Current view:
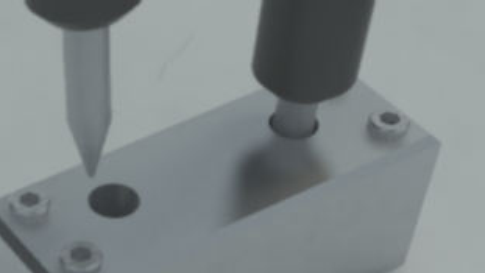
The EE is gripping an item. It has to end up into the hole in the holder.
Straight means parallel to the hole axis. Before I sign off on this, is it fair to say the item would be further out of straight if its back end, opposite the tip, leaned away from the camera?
Yes
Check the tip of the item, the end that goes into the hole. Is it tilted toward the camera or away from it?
Toward the camera
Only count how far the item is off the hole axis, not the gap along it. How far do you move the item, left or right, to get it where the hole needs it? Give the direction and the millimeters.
3.2 mm right
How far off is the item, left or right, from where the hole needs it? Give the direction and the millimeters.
3.2 mm left
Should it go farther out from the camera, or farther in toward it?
Farther out from the camera, 2.1 mm.
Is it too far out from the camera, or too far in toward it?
Too far in toward the camera, 2.1 mm.
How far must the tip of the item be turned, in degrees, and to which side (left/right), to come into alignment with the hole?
4 degrees, left
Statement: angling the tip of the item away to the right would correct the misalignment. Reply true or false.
false
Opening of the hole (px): x=113, y=200
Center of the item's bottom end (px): x=91, y=175
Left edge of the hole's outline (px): x=87, y=199
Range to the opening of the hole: 18.2 cm
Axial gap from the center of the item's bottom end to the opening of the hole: 5.9 mm
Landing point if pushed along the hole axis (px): x=89, y=210
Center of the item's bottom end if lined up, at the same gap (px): x=116, y=166
